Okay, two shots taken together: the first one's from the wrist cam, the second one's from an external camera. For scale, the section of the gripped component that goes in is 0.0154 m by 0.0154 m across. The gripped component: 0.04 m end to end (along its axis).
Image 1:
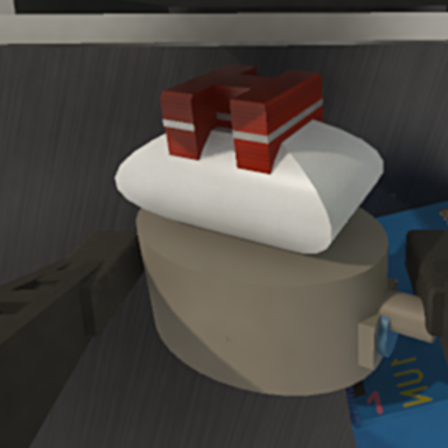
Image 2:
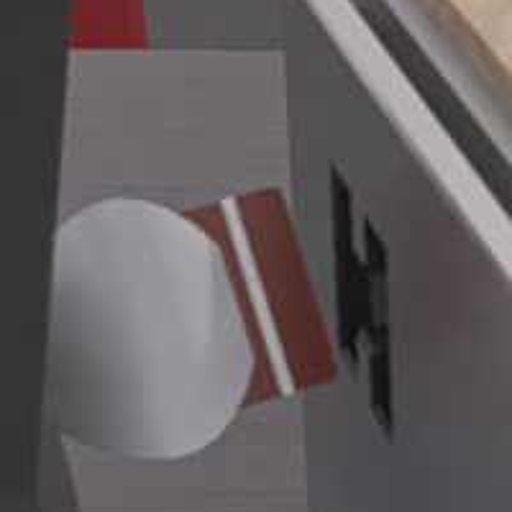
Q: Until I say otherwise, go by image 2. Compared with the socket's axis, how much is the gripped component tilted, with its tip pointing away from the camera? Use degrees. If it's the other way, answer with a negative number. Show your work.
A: If it were straight, the gripped component would be seen about 79° from end-on
It's seen about 82° from end-on
Its rear end leans 82 - 79 = 3° away from the camera, so its tip points towards the camera
So: -3

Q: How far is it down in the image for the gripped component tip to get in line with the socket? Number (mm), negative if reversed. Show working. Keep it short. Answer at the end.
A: Tip at (297, 286), socket at (361, 302)
Gap along the axis ≈ 5.4 mm
Pushed straight in, it lands at (363, 277)
Its miss has a component of 24.1 px up in the image
Scale that way ≈ 12.51 px/mm
Offset = 24.1 / 12.51 = 1.9 mm
So: 1.9

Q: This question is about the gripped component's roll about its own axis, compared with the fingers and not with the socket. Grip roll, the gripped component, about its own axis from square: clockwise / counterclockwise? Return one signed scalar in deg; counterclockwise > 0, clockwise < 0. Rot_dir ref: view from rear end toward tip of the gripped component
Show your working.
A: Across its tip, its midline runs from (269, 196) to (325, 374)
Square in the fingers, that would run from (277, 202) to (317, 367)
So it's rolled about 25° counterclockwise
So: 25

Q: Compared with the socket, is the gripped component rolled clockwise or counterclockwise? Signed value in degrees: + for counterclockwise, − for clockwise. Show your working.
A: Across its tip, its midline runs from (269, 196) to (325, 374)
Matched to the socket, that would run from (279, 204) to (315, 364)
So it's rolled about 29° counterclockwise
So: 29

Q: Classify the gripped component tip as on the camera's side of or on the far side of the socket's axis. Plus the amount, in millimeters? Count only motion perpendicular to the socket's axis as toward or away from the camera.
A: 2.4 mm to the camera's side
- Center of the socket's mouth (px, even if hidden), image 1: (235, 39)
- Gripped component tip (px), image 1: (244, 81)
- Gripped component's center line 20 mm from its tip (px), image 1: (255, 211)
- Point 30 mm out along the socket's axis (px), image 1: (245, 243)
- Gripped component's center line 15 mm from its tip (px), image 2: (113, 340)
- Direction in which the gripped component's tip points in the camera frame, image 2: [0.92, -0.31, 0.26]
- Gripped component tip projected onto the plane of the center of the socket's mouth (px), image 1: (242, 39)

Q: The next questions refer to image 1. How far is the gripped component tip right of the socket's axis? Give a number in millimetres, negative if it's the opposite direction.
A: 1.0
